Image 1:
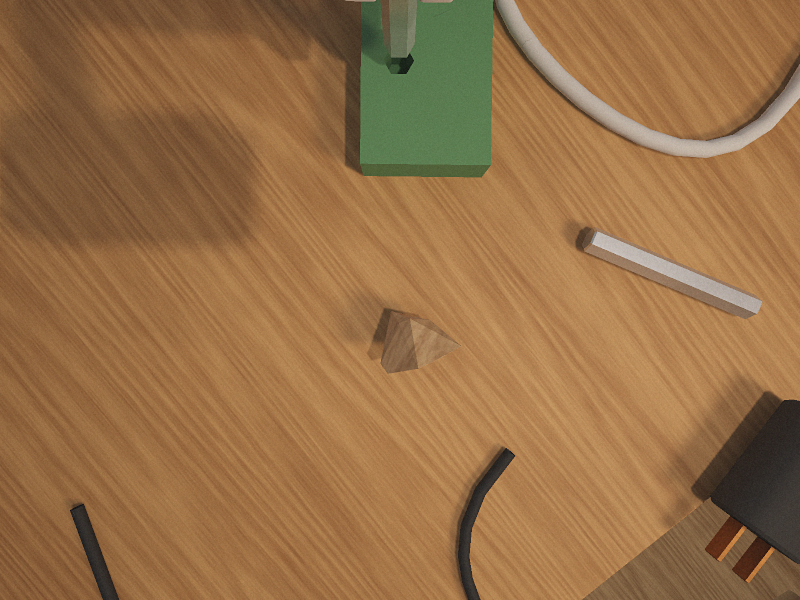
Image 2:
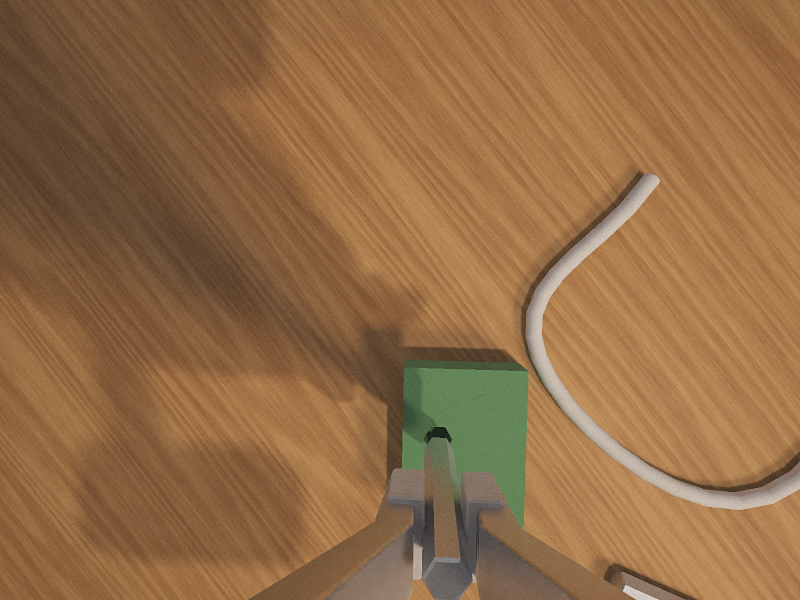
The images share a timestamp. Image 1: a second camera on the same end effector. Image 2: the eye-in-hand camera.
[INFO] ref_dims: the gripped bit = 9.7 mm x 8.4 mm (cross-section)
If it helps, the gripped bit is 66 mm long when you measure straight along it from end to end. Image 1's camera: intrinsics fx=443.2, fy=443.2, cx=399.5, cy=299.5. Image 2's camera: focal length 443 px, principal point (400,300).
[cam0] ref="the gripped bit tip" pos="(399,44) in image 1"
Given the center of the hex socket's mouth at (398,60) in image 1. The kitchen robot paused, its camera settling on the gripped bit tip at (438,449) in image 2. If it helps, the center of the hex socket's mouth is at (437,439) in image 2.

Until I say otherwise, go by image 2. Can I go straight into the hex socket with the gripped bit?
Yes. It's lined up and straight, so slide it straight in.
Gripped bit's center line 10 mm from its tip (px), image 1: (399,26)
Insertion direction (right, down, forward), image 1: [-0.01, -0.02, 1.00]
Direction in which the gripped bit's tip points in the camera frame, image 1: [0.00, -0.03, 1.00]
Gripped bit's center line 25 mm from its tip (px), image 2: (441,482)
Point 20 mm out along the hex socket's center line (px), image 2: (440,461)
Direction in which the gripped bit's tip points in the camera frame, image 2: [0.06, -0.04, 1.00]
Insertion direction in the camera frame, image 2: [0.05, -0.04, 1.00]
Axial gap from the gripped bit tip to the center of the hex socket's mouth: 9.5 mm
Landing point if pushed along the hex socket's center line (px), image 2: (437,439)
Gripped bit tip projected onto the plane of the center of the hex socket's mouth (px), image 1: (398,60)
